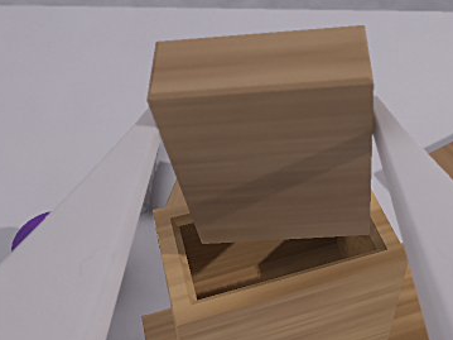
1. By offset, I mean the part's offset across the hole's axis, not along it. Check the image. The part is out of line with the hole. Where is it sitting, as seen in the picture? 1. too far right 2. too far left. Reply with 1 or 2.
1
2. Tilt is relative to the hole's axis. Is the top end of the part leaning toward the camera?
Yes
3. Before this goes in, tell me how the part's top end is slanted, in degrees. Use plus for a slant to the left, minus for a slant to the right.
+5.9°
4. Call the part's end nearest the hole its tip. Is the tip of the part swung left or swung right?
It's swung right.
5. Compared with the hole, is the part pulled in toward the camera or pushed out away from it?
Pulled in
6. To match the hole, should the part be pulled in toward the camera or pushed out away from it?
Pushed out
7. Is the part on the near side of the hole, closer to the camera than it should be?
Yes
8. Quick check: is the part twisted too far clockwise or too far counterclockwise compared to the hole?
clockwise
